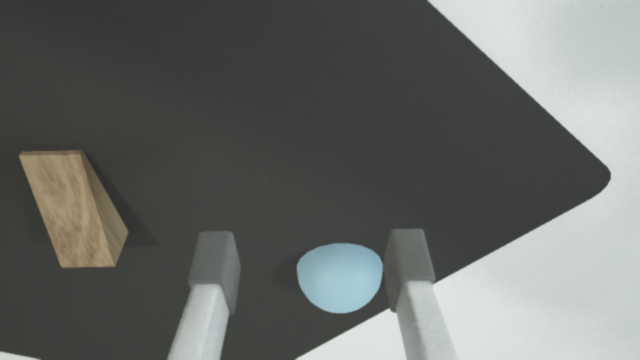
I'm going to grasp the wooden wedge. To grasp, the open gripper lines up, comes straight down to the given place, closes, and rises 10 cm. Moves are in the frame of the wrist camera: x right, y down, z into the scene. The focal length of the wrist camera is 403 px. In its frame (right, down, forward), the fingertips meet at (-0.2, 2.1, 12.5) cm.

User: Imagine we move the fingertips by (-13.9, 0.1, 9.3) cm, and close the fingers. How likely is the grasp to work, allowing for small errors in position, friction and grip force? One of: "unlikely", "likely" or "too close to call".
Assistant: unlikely

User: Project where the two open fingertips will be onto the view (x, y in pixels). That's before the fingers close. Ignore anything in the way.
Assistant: (15, 220) and (101, 219)

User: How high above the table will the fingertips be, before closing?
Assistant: 0.8 cm

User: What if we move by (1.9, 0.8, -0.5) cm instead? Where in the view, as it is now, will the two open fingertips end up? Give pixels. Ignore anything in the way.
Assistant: (299, 278) and (453, 276)

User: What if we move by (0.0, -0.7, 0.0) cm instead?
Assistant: (237, 228) and (386, 226)
